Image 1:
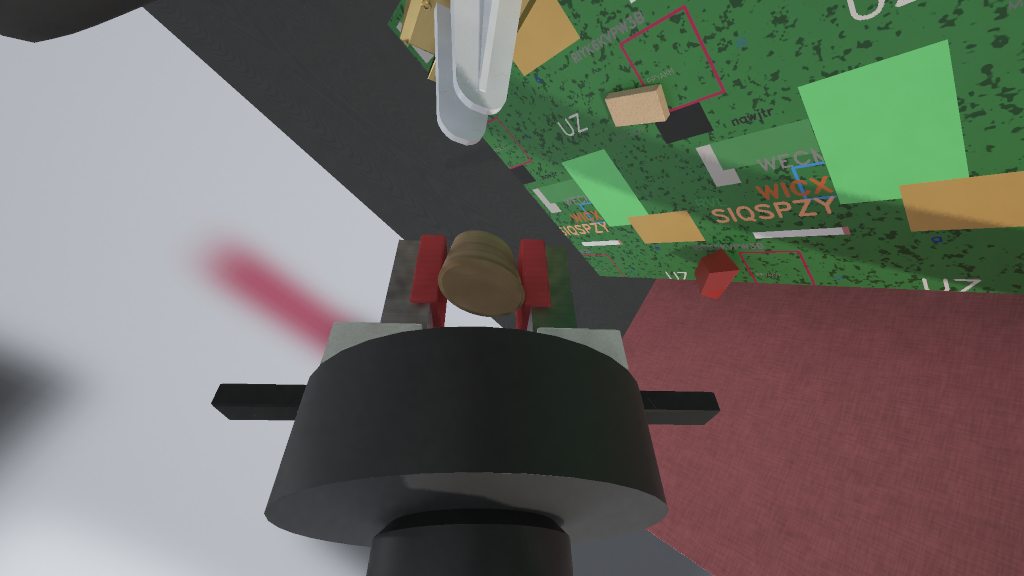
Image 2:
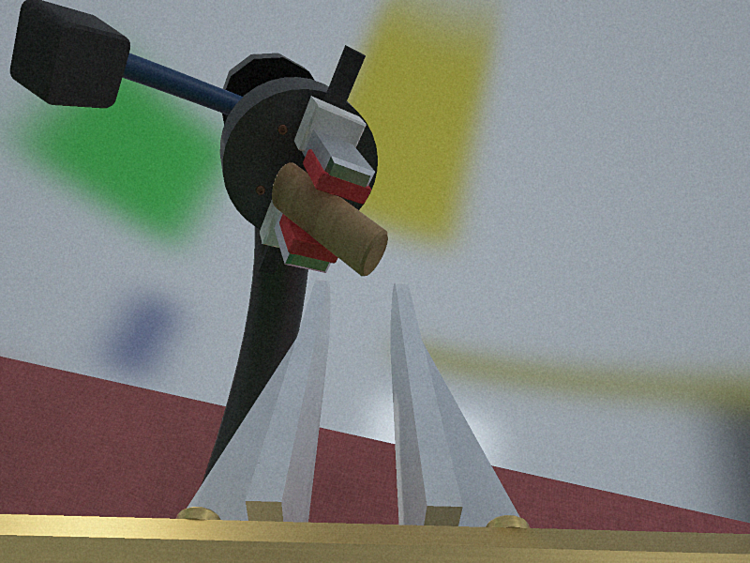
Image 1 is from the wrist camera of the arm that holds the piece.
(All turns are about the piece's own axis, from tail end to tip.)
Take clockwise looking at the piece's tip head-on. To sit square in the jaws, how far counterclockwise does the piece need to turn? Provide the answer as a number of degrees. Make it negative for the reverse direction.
-16

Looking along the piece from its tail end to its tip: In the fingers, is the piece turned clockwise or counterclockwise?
Clockwise

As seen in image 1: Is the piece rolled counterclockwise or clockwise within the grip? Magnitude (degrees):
16 degrees clockwise

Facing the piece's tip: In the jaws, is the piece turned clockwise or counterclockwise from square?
Counterclockwise
